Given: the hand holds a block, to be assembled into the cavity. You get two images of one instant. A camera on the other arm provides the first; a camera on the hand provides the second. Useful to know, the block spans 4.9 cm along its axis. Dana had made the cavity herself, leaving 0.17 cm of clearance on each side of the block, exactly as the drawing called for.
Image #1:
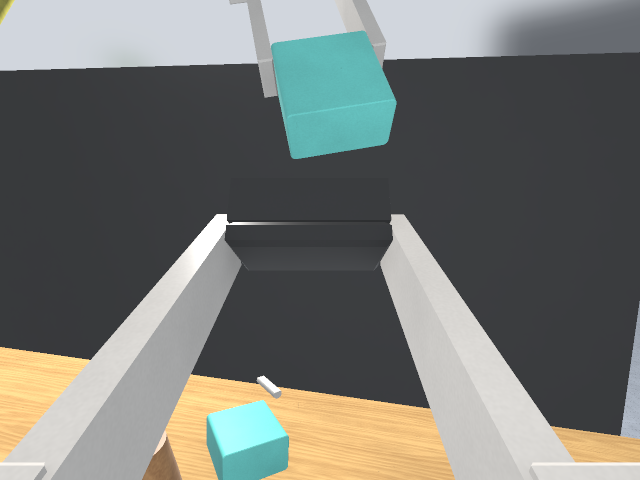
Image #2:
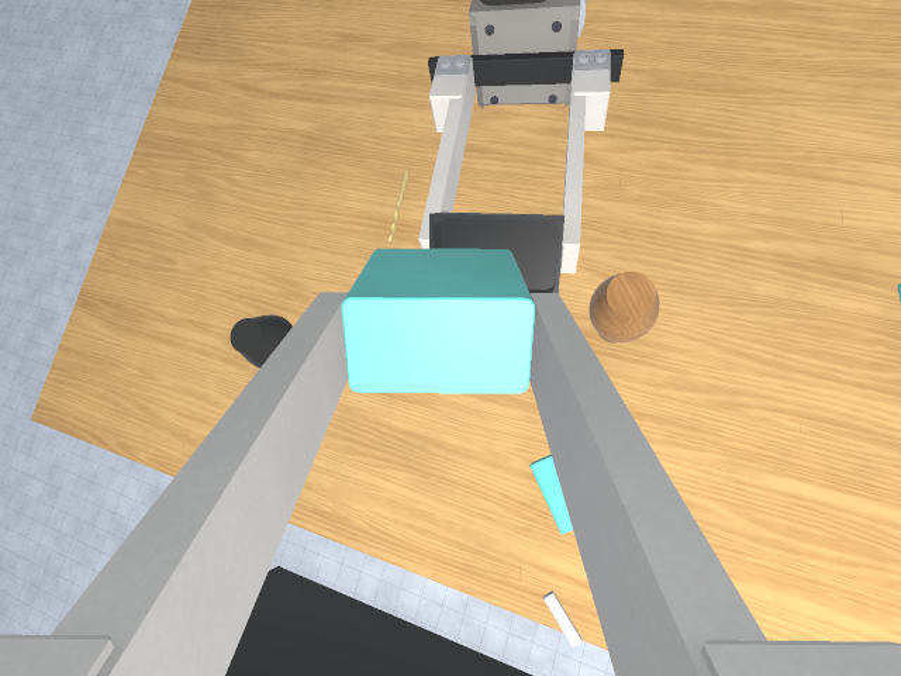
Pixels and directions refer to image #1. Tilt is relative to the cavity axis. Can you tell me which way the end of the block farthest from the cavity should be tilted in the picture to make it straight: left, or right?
Right
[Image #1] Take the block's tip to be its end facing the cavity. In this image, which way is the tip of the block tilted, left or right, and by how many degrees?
Right, 11.5 degrees
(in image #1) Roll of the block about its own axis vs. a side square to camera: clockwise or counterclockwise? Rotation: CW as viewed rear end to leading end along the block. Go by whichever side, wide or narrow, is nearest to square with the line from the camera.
counterclockwise
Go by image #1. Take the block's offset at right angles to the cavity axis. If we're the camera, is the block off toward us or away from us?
away from us
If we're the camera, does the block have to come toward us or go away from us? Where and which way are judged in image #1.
toward us
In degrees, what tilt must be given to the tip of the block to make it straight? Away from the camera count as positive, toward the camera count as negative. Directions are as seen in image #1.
+7.9°
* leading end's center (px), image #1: [341, 131]
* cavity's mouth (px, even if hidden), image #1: [310, 199]
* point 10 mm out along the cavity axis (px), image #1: [311, 176]
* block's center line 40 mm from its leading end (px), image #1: [322, 72]
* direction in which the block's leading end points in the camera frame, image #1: [0.20, 0.86, -0.46]
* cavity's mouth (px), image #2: [493, 257]
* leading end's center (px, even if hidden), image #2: [442, 286]
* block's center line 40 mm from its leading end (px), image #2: [439, 334]
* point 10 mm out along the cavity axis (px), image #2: [490, 260]
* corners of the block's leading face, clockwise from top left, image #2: [373, 249], [511, 250], [507, 321], [378, 320]
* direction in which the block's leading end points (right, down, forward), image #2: [0.01, -0.41, 0.91]
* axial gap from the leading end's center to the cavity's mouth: 36 mm
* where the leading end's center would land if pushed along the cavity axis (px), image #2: [462, 271]
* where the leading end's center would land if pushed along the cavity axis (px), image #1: [343, 206]
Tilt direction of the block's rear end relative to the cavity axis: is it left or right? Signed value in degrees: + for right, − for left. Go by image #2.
+11.2
